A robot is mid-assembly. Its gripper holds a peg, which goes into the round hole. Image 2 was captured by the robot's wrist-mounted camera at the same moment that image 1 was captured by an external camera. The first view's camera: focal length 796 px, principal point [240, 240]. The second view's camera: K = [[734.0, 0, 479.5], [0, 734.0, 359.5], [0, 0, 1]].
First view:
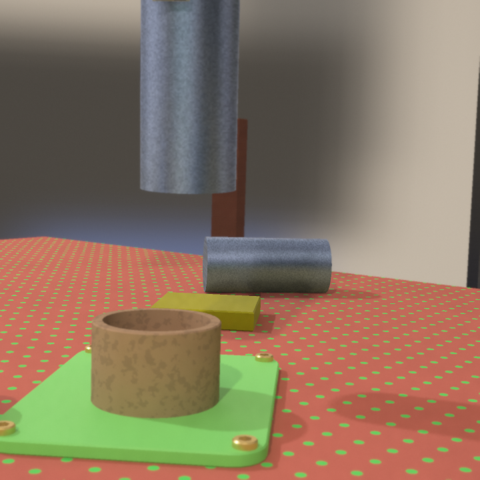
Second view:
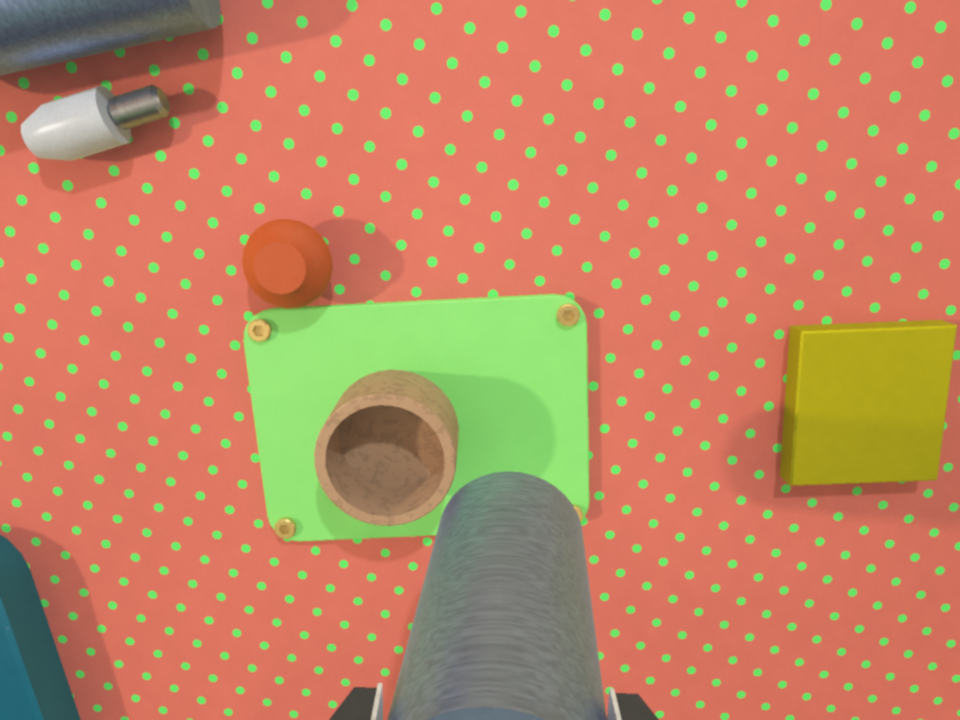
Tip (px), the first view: [188, 188]
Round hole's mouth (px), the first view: [157, 319]
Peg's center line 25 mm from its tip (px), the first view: [189, 111]
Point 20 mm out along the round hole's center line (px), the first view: [158, 252]
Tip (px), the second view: [510, 538]
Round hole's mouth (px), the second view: [385, 461]
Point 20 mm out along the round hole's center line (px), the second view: [374, 494]
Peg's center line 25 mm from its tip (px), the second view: [505, 605]
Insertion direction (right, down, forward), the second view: [0.00, -0.26, 0.97]
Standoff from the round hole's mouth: 37.7 mm
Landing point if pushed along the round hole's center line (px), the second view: [504, 468]
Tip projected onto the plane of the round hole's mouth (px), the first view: [185, 301]

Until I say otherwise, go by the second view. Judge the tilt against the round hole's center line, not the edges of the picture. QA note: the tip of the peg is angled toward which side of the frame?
Right

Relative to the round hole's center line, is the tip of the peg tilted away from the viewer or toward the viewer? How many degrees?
1° toward

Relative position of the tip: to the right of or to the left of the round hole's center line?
Right

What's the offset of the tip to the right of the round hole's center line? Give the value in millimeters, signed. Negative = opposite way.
31.9

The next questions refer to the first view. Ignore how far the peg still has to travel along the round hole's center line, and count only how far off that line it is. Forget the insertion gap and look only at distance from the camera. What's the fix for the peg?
Move it toward the camera.
